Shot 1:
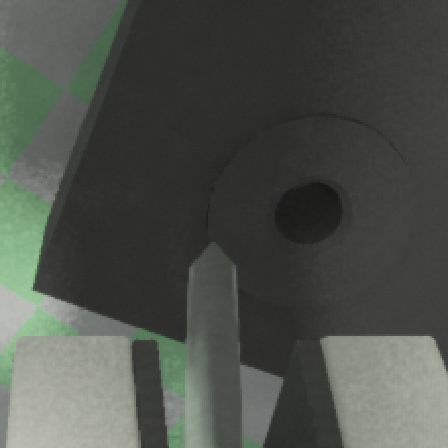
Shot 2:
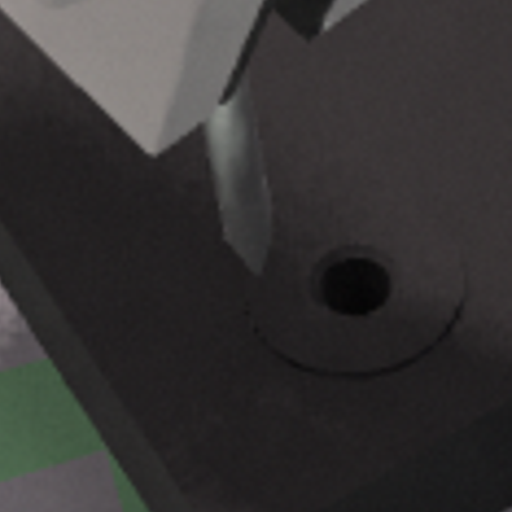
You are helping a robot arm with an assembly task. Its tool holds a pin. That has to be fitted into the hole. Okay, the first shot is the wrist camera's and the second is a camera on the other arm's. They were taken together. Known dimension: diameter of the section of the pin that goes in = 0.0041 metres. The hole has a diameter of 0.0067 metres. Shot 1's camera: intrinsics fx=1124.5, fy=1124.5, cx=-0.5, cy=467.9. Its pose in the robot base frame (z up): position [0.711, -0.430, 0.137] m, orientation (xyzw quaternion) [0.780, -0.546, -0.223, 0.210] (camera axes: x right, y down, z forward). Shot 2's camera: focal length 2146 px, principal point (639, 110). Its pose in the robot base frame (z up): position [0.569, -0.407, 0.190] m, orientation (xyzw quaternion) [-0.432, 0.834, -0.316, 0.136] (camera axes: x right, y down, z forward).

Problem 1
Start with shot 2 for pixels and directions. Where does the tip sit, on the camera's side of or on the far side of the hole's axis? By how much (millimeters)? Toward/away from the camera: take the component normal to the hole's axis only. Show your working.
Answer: Shot 2: tip at (257, 272), hole at (354, 280)
Shot 1: tip at (212, 245), hole at (309, 217)
Let g be the gap along the axis, d the offset away from shot 2's camera, and s the offset to the right in shot 2
s ≈ -8.4 mm
In shot 2 it looks 1.6 mm out along the axis: 0.58 g + 0.81 d + 0.03 s = 1.6
In shot 1 it looks -0.2 mm out along the axis: 0.4 g - 0.39 d + 0.83 s = -0.2
Solving: g = 11.3 mm, d = -5.8 mm
Answer: 5.8 mm to the camera's side
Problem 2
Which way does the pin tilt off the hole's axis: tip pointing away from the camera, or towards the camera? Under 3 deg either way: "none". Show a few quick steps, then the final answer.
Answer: If it were straight, the pin would be seen about 36° from end-on
It's seen about 35° from end-on
Its back end leans 36 - 35 = 1° towards the camera, so its tip points away from the camera
Answer: none
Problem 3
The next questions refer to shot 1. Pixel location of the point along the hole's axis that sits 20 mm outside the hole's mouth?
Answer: (333, 307)
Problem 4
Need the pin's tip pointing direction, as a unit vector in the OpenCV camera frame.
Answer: [0.15, -0.57, 0.80]
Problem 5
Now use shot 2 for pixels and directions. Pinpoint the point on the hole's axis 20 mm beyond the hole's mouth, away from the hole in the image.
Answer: (341, 144)
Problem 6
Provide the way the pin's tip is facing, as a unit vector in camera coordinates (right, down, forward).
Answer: [-0.03, 0.62, 0.78]
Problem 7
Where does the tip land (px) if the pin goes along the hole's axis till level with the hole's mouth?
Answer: (268, 345)
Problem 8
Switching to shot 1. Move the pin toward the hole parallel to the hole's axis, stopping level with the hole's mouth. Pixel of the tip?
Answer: (208, 199)
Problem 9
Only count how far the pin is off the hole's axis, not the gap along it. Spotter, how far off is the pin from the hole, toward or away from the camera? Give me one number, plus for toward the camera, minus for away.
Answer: +4.3 mm
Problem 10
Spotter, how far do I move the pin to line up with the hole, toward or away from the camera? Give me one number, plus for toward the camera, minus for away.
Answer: -4.3 mm
